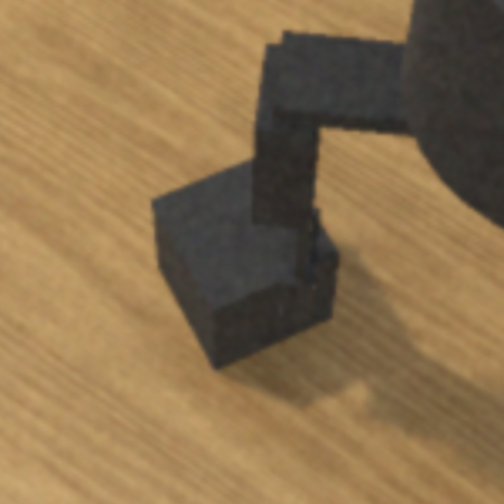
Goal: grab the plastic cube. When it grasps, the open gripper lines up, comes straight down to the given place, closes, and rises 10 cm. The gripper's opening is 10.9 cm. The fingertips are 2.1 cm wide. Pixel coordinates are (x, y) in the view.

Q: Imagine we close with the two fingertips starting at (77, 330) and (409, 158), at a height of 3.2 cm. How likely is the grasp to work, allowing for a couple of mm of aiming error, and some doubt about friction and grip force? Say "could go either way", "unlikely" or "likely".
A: likely
